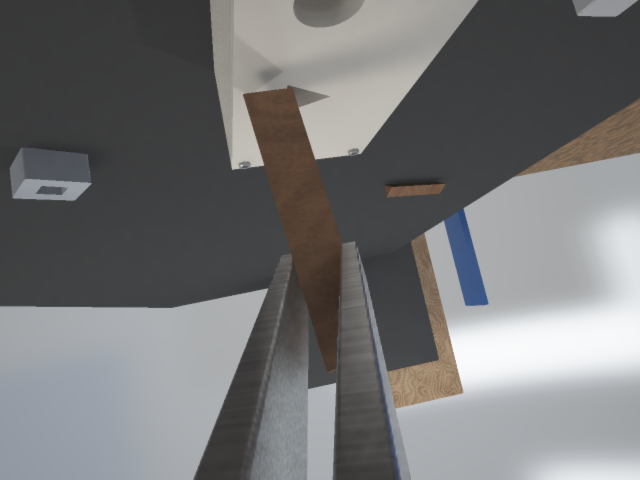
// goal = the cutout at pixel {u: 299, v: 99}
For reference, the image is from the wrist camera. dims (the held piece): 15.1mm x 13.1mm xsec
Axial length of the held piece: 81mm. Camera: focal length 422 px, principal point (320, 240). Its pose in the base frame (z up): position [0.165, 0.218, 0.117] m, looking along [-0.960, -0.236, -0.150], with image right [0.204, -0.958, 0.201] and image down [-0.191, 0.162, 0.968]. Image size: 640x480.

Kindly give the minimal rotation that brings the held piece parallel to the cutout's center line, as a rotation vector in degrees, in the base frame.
[-6, 0, 0]
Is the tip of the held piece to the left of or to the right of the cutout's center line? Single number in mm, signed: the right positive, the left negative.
-11
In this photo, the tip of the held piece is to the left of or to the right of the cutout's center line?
left
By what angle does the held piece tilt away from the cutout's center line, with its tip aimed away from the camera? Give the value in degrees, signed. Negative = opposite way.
-1
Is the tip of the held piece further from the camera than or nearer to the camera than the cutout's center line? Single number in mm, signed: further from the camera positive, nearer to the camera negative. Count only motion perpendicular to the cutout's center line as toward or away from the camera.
-14
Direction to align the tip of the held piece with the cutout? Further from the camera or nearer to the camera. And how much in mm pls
further, 14 mm
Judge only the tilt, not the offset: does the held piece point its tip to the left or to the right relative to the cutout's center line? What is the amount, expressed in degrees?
left, 6 degrees
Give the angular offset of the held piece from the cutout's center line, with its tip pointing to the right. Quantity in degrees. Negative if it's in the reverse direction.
-6
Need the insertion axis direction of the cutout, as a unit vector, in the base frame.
[0.00, 0.00, -1.00]
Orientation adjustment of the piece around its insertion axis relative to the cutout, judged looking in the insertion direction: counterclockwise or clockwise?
clockwise
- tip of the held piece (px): (265, 97)
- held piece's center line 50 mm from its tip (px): (314, 257)
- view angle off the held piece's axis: 63 degrees
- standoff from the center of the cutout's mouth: 4 mm
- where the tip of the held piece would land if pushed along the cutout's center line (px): (262, 84)
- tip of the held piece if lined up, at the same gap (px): (302, 111)
